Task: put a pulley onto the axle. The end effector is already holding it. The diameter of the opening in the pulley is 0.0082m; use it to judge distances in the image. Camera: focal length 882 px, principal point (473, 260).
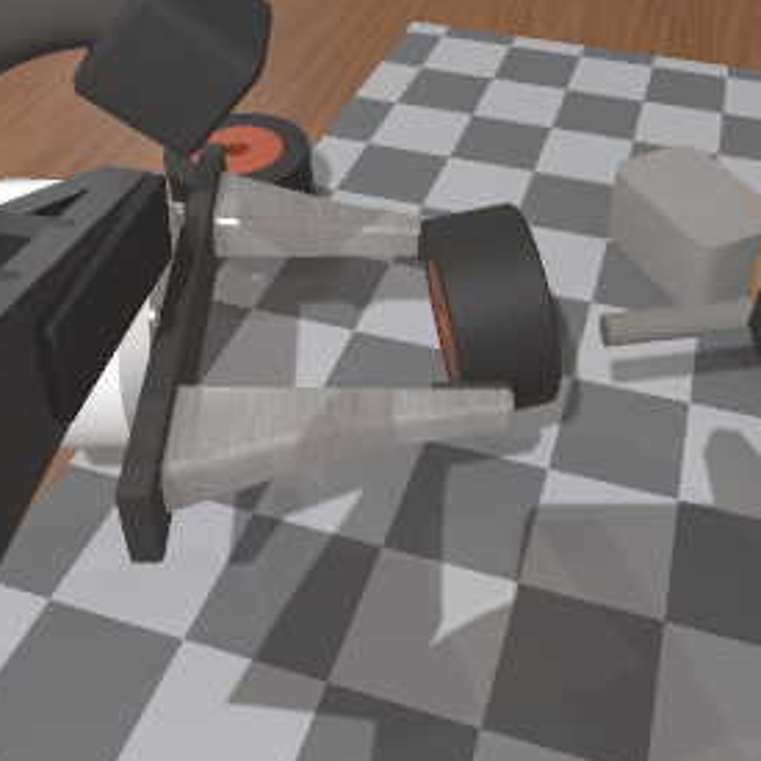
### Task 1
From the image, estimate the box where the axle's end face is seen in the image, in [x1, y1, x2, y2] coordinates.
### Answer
[599, 314, 609, 346]
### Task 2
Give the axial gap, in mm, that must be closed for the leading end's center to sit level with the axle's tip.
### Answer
14.1 mm
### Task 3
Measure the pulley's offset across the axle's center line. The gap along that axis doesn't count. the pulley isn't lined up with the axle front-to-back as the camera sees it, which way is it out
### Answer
back, away from the camera
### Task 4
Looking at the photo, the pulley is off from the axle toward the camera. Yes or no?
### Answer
No
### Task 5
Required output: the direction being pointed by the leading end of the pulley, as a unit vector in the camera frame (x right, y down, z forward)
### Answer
[0.97, -0.20, 0.13]
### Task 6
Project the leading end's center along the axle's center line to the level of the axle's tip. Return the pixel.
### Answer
(588, 295)
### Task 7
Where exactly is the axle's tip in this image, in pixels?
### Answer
(604, 330)
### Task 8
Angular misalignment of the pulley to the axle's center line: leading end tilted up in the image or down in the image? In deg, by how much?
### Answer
Up, 7 degrees
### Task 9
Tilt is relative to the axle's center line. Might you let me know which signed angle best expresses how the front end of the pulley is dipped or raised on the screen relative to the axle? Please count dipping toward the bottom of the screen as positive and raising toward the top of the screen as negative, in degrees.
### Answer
-7°
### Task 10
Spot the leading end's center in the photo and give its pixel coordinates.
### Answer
(530, 301)
